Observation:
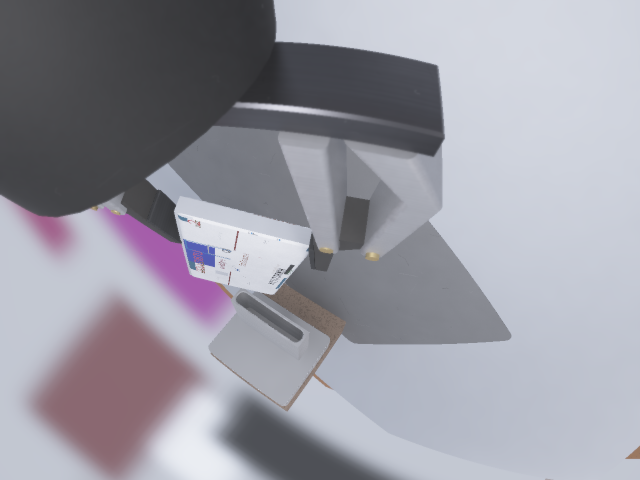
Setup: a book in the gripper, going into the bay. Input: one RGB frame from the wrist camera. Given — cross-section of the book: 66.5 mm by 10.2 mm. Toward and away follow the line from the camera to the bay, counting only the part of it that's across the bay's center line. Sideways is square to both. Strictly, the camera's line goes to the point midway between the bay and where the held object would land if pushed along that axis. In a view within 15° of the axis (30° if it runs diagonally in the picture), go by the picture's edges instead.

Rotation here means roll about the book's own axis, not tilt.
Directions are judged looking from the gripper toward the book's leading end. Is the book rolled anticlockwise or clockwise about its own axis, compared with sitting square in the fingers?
anticlockwise

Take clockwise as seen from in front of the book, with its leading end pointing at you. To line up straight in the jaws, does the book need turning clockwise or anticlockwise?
anticlockwise

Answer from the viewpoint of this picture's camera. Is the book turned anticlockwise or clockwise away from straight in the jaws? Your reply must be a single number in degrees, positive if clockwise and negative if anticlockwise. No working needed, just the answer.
-4.0
